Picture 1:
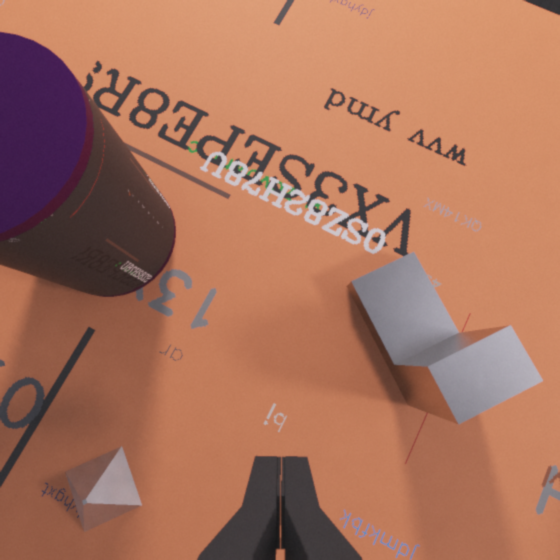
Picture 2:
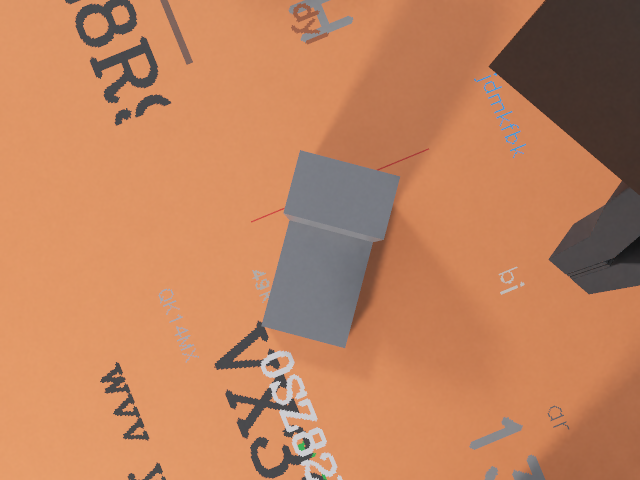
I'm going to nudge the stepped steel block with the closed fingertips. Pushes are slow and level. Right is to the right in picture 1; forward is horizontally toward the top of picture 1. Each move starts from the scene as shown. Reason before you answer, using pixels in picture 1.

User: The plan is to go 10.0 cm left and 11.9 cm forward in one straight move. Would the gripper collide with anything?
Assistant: Path of the gripper's tip: (280, 479) to (42, 173)
Height above the table: 7.0 cm to 7.0 cm
After 10.2 cm, a finger hits the can at (92, 247).
Answer: Yes.

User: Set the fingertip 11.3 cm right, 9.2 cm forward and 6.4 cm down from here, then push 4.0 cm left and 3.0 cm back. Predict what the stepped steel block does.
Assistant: Center of mass: (432, 348)
Path: (482, 270) to (414, 324)
Looking along the push, its line passes 1.2 cm right of the center of mass.
Pushing on the right turns it counterclockwise.
Answer: It slides, and turns counterclockwise by about 20° (seen from above).

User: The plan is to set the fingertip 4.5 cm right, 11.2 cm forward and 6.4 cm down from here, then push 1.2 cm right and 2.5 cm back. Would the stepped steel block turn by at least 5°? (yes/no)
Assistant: Center of mass: (432, 348)
Path: (359, 235) to (381, 277)
The line of the push goes through the center of mass.
That leaves almost no lever to turn it.
Answer: no

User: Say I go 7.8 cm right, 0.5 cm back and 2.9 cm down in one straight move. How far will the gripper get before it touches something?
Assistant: Path of the gripper's tip: (280, 479) to (463, 472)
Height above the table: 7.0 cm to 4.1 cm
Nothing is in the way.
Answer: All the way
